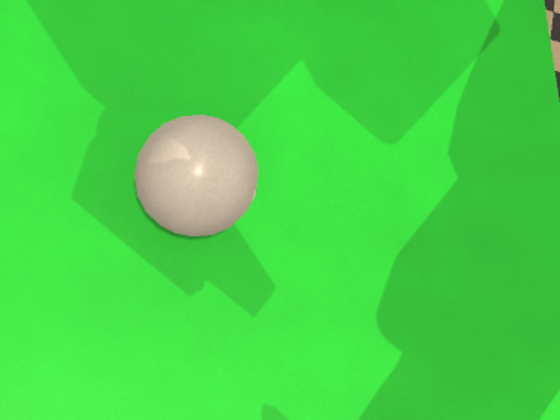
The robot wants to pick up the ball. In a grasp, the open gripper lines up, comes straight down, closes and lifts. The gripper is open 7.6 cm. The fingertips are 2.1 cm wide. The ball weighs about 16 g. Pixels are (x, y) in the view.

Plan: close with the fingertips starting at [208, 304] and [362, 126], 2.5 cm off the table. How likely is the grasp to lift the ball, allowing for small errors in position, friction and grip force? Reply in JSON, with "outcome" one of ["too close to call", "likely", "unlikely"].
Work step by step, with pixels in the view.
Way in: clear.
Between the pads: nothing. They close 0.1 cm to the side of it.
Answer: {"outcome": "unlikely"}
